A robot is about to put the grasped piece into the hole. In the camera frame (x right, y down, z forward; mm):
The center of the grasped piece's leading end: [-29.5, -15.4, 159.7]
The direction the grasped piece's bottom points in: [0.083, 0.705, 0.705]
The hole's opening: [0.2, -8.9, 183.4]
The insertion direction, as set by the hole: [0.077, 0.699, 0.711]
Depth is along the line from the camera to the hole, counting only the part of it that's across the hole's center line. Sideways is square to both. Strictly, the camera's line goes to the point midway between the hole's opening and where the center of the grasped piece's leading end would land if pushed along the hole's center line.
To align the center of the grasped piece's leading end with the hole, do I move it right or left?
right
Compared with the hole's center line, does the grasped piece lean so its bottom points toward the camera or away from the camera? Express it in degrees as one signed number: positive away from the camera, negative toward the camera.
-0.5
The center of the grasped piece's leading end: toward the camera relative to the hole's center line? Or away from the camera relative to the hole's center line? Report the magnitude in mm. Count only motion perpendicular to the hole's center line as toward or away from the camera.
toward, 6.8 mm
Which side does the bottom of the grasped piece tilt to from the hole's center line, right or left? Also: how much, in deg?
right, 0.3°
